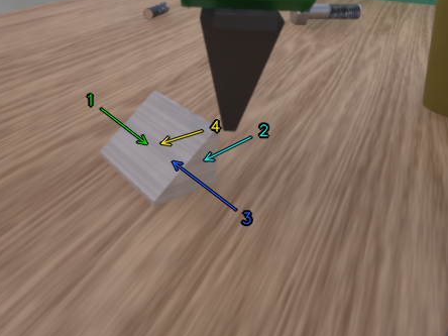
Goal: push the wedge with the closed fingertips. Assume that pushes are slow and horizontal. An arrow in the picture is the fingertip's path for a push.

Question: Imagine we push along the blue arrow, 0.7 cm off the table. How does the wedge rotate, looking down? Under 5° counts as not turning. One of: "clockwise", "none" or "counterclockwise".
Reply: none
